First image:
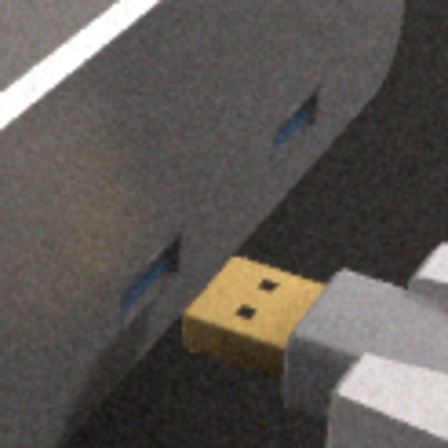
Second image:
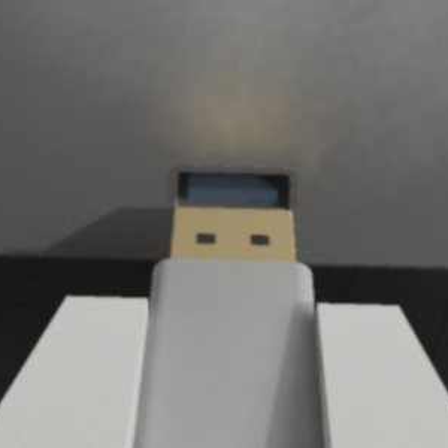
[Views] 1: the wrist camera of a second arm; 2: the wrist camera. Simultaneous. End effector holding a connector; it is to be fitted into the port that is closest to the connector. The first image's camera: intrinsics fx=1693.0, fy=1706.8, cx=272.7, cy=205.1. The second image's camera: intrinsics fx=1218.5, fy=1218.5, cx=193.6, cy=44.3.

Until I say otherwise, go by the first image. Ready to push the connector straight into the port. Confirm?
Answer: Yes. It's lined up and straight, so slide it straight in.
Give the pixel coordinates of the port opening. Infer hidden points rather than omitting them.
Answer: (151, 282)
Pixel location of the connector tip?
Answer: (207, 299)
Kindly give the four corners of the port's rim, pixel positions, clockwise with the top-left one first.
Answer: (179, 235), (177, 271), (123, 331), (123, 293)
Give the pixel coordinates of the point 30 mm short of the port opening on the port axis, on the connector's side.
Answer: (413, 371)
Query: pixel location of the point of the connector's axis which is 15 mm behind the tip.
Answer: (337, 344)
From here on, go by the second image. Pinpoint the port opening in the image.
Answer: (232, 192)
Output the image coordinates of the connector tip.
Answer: (233, 226)
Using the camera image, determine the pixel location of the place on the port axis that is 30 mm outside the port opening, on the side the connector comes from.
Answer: (228, 379)
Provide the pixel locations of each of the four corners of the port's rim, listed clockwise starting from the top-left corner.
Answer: (175, 171), (290, 174), (289, 212), (175, 209)
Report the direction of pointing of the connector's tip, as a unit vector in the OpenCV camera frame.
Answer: [0.04, -0.43, 0.90]
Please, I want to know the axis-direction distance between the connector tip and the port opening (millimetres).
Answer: 6.6 mm
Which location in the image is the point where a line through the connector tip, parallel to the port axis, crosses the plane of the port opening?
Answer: (233, 191)
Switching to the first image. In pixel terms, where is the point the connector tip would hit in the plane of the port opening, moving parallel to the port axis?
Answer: (152, 281)
